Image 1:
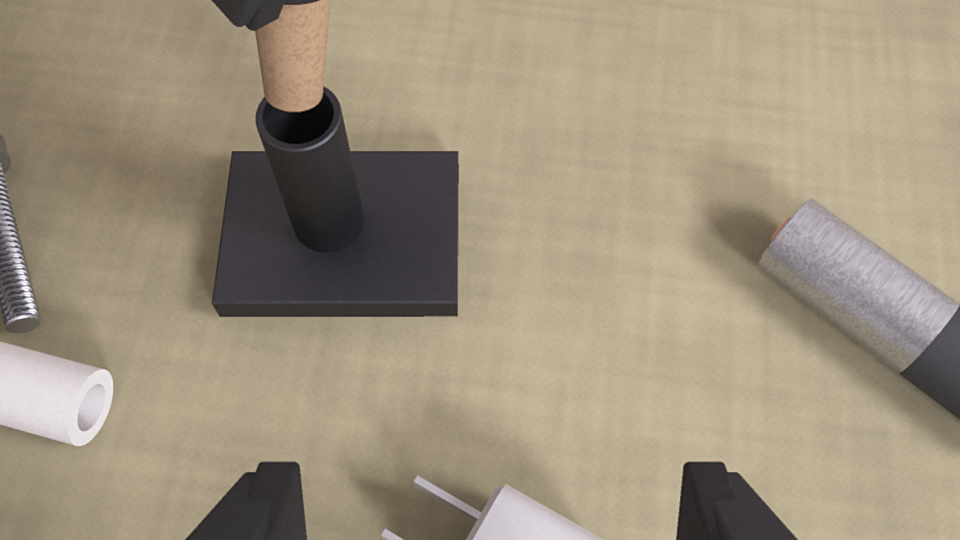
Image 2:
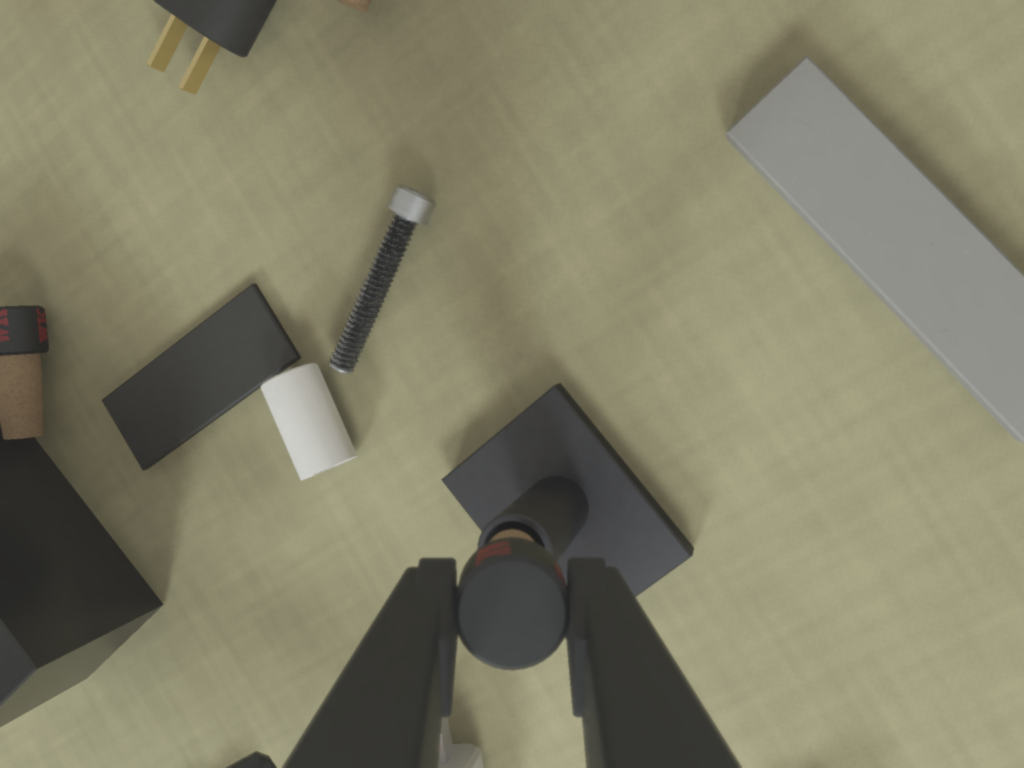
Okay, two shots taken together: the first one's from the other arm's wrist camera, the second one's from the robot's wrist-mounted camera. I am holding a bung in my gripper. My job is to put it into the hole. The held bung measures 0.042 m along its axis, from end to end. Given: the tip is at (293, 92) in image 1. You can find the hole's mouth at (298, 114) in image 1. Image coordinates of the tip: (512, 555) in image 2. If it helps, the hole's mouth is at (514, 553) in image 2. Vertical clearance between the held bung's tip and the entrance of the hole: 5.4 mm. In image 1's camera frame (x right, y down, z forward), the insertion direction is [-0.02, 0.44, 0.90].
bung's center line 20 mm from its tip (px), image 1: (290, 6)
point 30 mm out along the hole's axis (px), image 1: (269, 13)
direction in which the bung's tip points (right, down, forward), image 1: [-0.13, 0.64, 0.76]
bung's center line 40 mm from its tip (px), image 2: (512, 610)
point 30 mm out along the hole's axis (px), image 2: (472, 597)
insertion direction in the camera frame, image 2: [0.26, -0.09, 0.96]
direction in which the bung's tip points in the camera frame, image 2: [0.00, -0.03, 1.00]
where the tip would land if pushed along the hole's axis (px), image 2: (518, 549)
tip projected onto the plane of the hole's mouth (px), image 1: (298, 108)
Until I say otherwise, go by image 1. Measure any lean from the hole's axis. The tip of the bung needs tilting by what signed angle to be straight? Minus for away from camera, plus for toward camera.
-11°
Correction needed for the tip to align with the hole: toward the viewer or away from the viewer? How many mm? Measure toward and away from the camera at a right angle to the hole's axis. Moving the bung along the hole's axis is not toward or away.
toward, 1 mm
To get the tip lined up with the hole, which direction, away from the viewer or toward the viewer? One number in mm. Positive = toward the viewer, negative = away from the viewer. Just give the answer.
1
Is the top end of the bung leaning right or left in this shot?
Right.
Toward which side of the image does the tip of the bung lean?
Left
